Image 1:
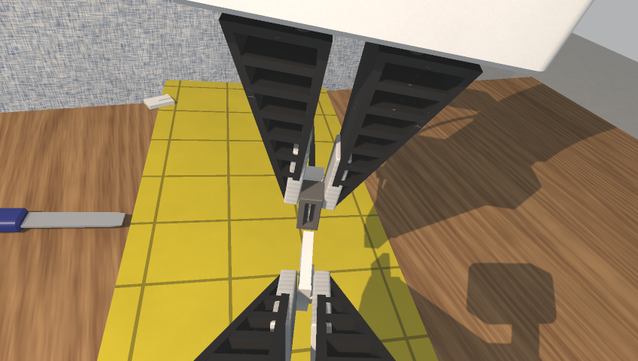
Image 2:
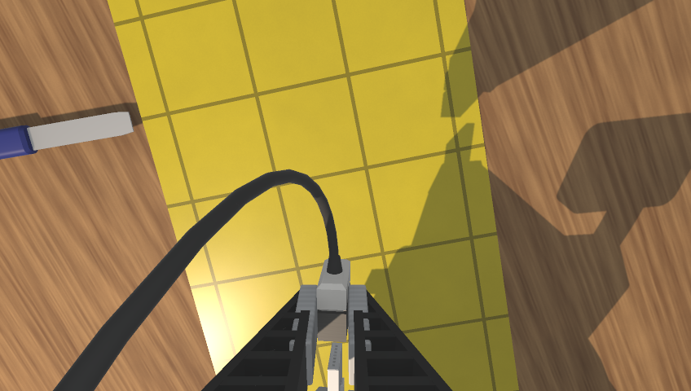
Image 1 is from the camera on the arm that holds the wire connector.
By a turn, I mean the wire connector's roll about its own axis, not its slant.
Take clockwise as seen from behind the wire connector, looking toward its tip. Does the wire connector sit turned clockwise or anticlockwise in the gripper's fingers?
clockwise
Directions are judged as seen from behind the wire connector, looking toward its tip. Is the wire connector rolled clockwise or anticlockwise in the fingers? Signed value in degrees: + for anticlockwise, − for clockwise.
-5
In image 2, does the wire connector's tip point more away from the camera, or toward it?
toward
